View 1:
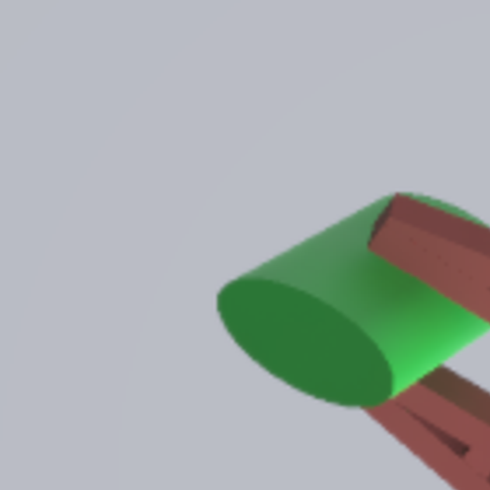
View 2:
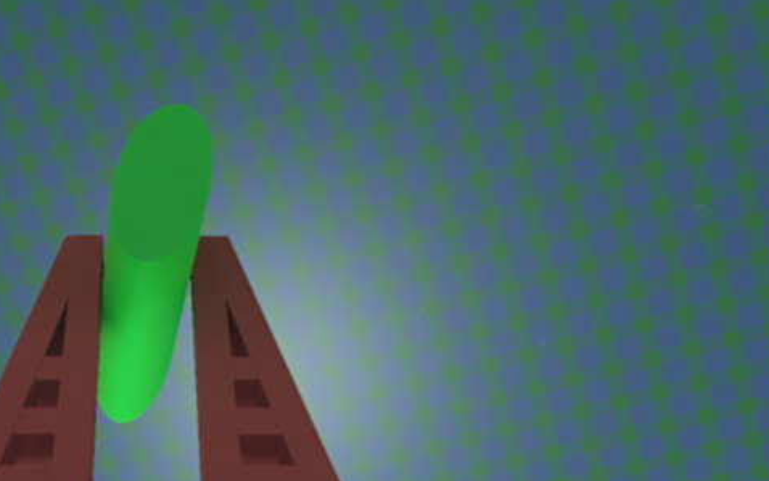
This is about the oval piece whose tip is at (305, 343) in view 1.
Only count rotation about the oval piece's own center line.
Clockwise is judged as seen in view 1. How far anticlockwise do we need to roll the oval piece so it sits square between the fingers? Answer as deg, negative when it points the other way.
-13
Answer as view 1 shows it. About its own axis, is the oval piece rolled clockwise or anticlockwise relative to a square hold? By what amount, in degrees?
anticlockwise, 13 deg
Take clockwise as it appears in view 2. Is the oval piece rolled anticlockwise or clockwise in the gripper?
clockwise
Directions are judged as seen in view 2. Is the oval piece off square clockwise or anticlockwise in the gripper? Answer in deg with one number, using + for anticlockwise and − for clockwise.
-13
